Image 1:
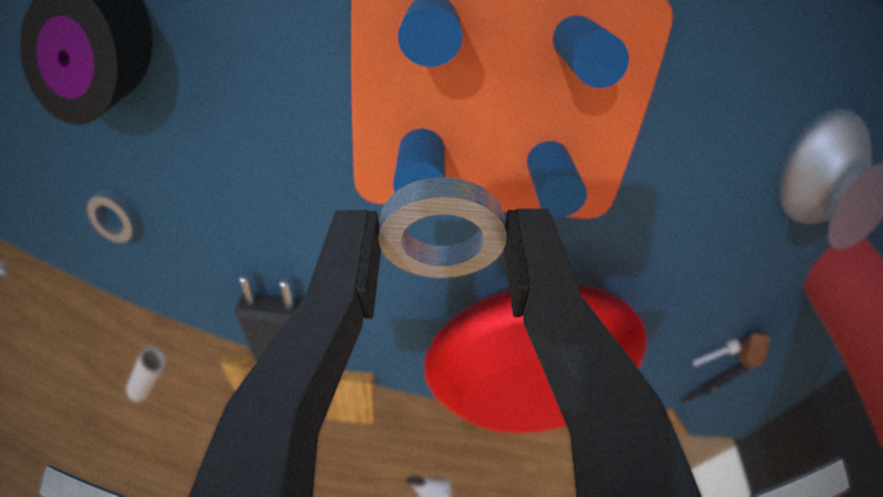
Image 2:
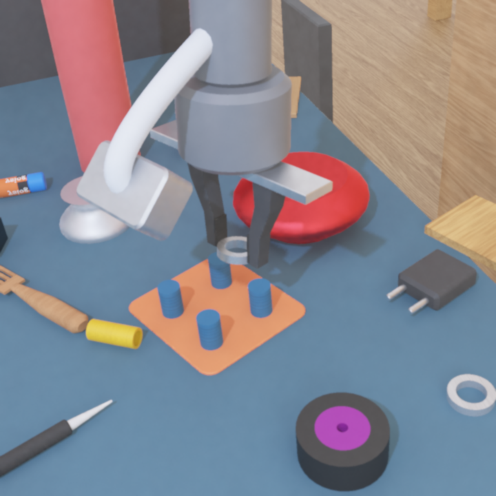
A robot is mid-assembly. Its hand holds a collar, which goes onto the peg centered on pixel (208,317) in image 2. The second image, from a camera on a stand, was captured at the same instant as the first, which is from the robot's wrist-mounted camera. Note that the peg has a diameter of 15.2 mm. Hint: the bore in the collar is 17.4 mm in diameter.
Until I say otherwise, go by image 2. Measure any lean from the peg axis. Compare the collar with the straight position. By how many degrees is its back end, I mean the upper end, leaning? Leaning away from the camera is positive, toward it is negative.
+7°

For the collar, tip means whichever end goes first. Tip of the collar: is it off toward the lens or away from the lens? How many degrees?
Toward the lens, 7°

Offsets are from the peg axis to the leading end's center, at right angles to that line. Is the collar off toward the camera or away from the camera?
away from the camera

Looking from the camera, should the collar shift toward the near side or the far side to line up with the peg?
Near side

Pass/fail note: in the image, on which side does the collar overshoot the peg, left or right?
Right

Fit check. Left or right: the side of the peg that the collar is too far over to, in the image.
Right

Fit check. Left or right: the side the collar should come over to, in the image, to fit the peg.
Left

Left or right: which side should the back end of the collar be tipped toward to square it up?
Left
